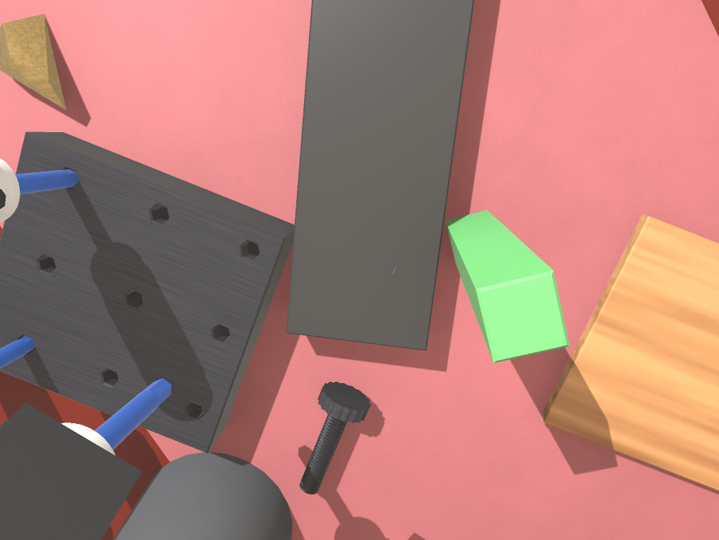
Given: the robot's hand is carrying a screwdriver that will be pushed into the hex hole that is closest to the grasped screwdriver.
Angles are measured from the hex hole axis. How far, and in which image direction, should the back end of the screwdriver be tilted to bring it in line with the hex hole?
2° to the left
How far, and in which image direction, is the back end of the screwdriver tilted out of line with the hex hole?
2° to the right
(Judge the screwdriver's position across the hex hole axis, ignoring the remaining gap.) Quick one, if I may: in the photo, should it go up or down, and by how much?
Up, 0.7 mm
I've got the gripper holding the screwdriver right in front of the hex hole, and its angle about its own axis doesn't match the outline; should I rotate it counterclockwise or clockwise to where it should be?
Rotate it 15° counterclockwise.
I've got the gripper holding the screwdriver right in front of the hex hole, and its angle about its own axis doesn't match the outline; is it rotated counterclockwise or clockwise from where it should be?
It's rotated 15° clockwise from where it should be.
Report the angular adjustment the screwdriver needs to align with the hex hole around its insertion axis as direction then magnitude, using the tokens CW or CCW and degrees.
CCW 15
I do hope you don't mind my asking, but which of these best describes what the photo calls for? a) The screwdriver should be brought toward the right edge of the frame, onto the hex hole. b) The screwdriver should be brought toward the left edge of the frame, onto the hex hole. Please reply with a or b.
a
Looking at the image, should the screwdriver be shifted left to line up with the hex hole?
No
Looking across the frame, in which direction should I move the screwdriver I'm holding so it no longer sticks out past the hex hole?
To the right.
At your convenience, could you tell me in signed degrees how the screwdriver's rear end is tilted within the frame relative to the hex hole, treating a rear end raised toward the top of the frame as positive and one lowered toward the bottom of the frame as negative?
+4°
